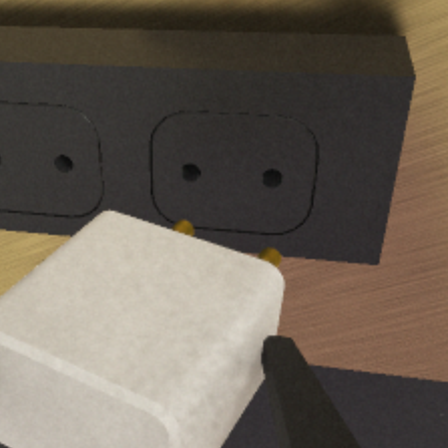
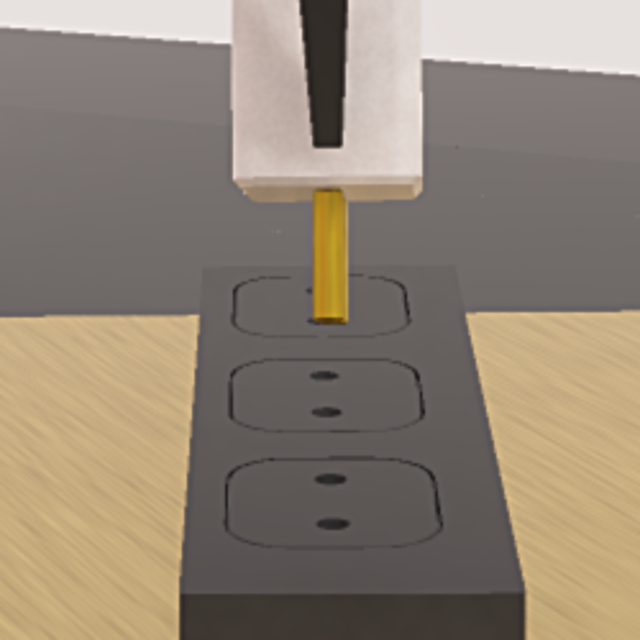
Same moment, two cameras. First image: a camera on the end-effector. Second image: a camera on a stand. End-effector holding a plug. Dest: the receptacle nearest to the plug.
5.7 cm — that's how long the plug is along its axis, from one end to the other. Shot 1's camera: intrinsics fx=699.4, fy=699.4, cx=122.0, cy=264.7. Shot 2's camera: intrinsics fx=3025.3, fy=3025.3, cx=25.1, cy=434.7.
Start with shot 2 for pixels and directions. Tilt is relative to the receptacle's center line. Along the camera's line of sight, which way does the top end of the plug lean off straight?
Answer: Away from the camera
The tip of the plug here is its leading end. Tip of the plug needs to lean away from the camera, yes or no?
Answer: Yes
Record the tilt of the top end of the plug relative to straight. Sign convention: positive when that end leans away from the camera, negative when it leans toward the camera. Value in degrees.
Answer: 18°
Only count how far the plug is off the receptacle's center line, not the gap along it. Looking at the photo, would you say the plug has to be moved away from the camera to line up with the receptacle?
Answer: Yes
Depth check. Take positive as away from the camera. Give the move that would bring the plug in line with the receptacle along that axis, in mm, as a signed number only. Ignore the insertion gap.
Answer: +3
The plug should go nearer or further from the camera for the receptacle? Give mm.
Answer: Further, 3 mm.
